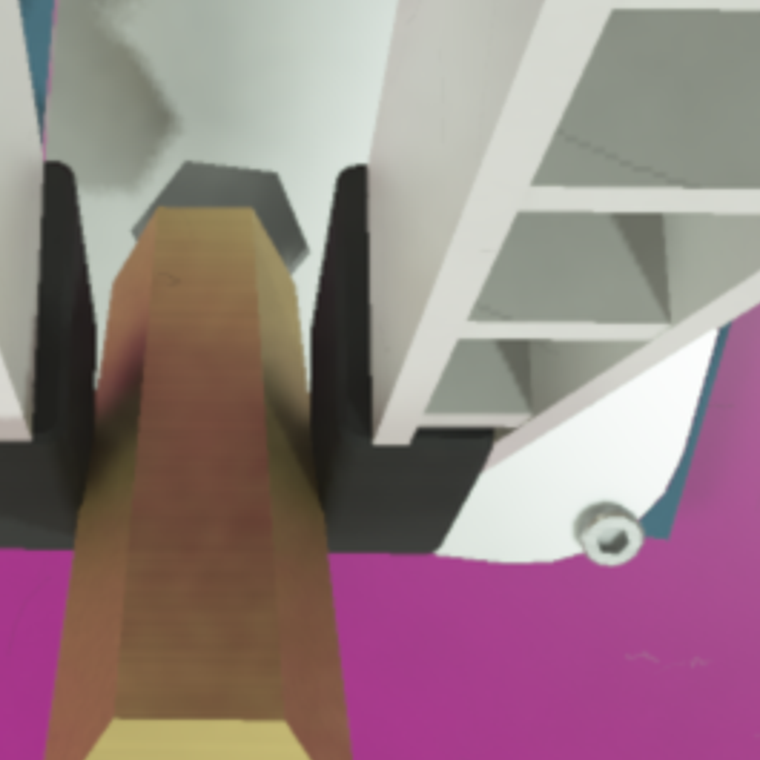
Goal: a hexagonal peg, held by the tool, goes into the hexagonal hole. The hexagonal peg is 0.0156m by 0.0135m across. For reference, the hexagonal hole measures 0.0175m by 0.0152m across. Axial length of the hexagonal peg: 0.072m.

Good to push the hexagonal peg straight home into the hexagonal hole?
Not yet. Roll the hexagonal peg 6° clockwise, as seen from its back end. Move the hexagonal peg 1.4 mm to the right and 4.1 mm away from the viewer. Then push it straight in.
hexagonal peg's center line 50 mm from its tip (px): x=200, y=594
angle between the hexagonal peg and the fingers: 44°
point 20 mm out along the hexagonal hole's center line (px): x=219, y=325
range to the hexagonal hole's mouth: 16.7 cm
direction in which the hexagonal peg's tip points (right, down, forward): [0.00, -0.45, 0.89]
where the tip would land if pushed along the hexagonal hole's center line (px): x=207, y=200
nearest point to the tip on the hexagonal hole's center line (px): x=219, y=329
